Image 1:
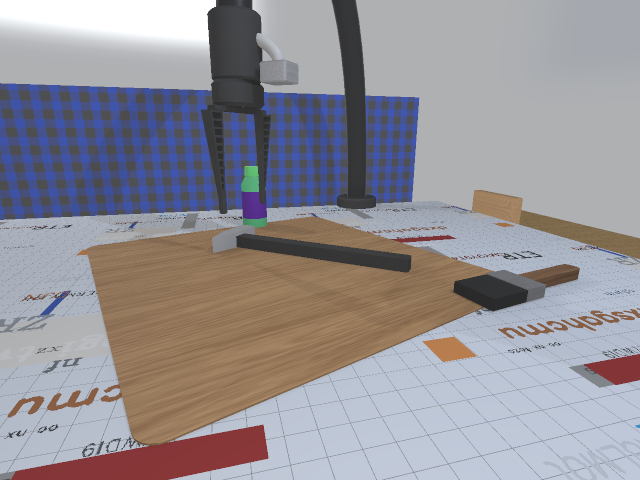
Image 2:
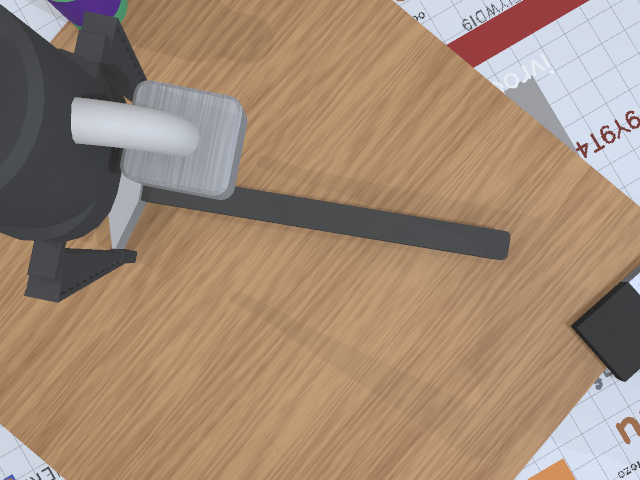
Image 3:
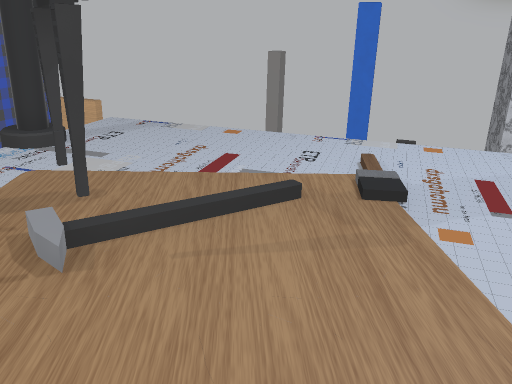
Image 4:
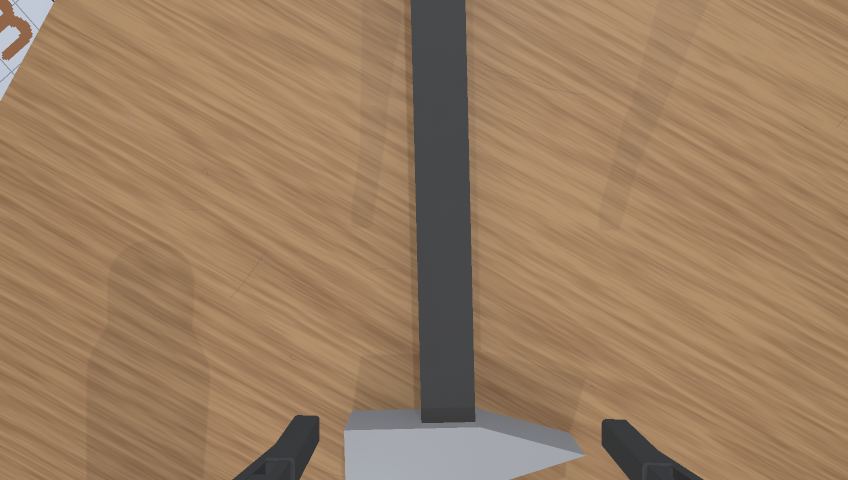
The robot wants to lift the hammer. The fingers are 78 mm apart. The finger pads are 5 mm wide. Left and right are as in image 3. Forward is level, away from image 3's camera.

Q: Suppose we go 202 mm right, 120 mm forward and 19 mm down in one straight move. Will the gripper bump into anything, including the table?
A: No.
